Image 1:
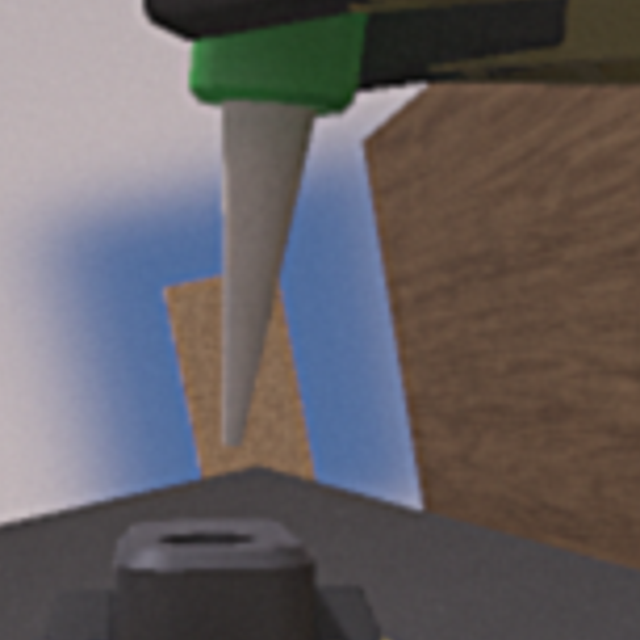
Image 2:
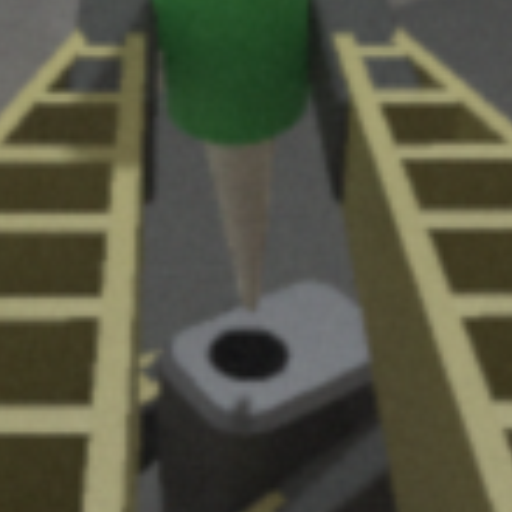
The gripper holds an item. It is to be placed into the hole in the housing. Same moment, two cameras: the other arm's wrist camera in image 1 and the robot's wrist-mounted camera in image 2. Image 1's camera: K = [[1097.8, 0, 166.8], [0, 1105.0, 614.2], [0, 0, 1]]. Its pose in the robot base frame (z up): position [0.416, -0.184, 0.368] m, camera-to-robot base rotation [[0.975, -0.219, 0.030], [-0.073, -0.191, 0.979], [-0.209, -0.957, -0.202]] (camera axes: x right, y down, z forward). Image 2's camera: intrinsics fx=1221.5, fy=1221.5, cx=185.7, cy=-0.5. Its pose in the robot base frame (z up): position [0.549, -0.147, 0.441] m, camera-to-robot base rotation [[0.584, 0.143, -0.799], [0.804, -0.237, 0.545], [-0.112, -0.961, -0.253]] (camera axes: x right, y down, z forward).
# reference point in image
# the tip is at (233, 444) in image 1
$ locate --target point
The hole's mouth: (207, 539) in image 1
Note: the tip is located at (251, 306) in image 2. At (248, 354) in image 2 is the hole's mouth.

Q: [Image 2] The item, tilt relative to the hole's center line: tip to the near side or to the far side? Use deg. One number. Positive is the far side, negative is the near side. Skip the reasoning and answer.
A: 10
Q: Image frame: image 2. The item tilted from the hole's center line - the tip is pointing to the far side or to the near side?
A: Far side
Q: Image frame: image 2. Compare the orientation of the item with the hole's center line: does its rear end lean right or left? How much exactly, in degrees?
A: 4 deg left
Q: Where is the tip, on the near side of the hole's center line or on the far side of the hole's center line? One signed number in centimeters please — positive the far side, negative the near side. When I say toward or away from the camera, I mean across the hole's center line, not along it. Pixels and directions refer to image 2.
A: -0.35
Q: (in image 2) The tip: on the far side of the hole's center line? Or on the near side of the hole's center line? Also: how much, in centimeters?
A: 0.35 cm to the near side
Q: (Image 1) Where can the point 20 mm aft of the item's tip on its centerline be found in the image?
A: (253, 255)
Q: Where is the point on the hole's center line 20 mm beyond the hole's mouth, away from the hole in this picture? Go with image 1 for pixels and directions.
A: (205, 359)
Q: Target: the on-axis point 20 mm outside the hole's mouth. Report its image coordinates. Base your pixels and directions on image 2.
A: (251, 233)
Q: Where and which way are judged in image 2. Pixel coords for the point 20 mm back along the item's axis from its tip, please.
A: (243, 194)
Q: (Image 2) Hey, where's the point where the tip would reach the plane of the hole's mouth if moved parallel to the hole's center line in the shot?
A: (249, 371)
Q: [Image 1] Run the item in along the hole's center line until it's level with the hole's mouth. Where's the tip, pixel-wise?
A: (233, 540)
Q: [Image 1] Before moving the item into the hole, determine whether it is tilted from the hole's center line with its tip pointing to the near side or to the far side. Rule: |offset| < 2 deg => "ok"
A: Far side
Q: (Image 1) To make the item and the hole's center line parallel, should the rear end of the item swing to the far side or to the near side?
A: Far side
